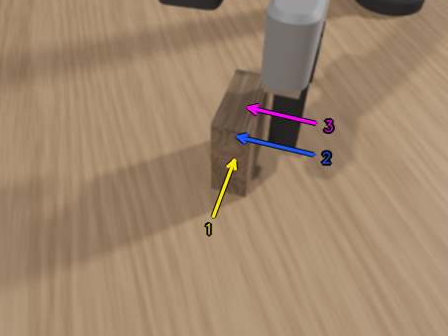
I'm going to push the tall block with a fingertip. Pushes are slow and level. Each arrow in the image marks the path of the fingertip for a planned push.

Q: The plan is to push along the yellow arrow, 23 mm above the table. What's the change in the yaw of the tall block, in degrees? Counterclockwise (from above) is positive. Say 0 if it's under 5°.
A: 0
